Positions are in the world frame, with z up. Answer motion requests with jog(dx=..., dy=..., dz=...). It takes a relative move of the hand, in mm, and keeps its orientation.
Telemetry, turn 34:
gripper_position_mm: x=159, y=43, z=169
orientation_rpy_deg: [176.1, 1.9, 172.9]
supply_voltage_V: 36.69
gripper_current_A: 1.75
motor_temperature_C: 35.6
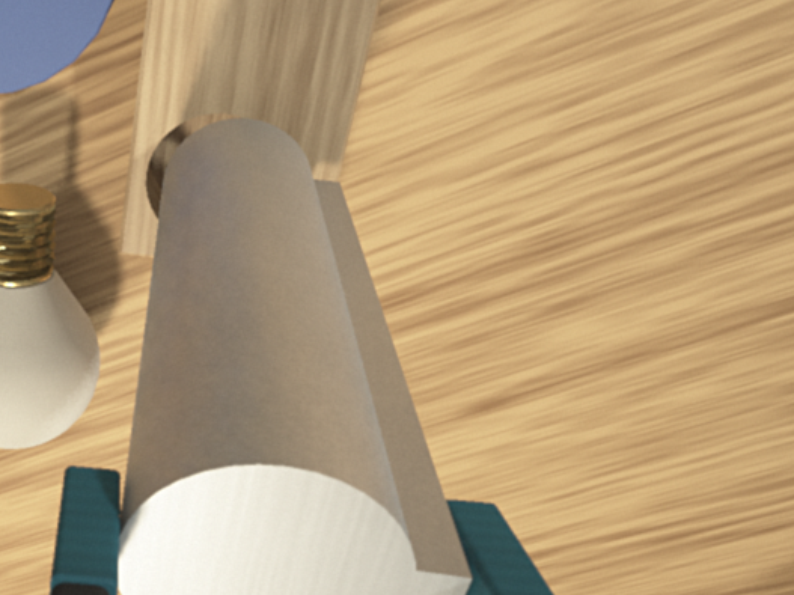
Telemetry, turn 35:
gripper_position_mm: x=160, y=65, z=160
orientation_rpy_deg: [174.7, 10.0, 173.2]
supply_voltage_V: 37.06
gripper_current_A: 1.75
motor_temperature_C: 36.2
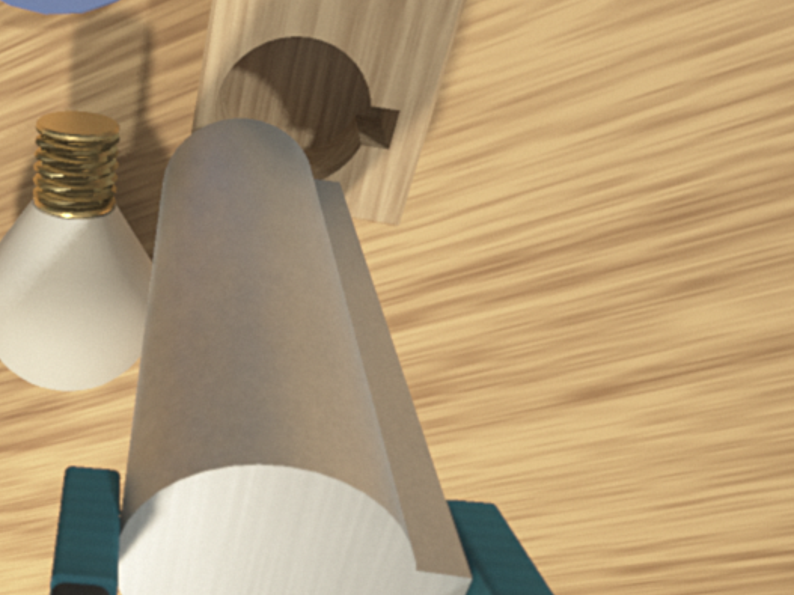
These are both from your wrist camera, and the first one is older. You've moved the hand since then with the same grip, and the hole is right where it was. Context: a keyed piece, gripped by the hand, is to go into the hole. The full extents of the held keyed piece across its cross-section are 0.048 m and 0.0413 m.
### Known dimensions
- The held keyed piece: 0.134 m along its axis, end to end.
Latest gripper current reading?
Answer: 1.75 A

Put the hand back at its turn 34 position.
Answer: jog(dx=-1, dy=-22, dz=9)

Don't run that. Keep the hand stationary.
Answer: jog(dx=0, dy=0, dz=0)
